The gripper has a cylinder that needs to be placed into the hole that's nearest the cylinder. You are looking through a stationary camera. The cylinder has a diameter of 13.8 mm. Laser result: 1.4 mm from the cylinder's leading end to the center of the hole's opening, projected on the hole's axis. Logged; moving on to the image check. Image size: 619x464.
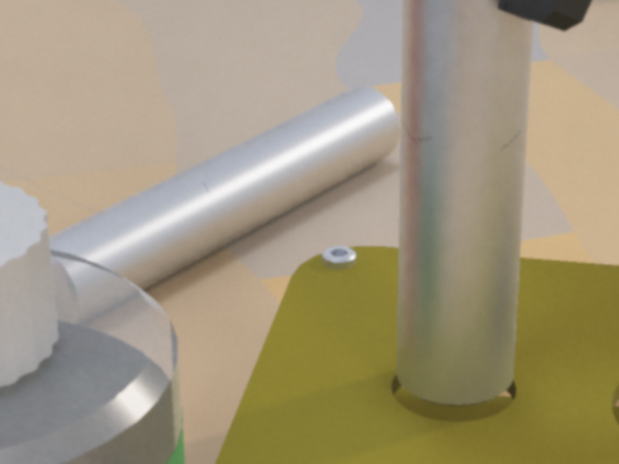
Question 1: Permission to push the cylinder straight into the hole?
Yes. It's lined up and straight, so push it straight in.
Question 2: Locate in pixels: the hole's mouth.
[453, 387]
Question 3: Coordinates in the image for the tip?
[454, 377]
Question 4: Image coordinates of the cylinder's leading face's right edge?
[507, 379]
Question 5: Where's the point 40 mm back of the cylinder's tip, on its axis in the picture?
[466, 57]
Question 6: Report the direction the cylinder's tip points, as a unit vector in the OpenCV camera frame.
[-0.02, 0.85, 0.53]
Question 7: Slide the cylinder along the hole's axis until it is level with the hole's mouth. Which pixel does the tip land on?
[454, 388]
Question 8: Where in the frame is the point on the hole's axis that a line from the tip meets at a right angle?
[454, 377]
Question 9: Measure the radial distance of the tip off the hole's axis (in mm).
0.1 mm
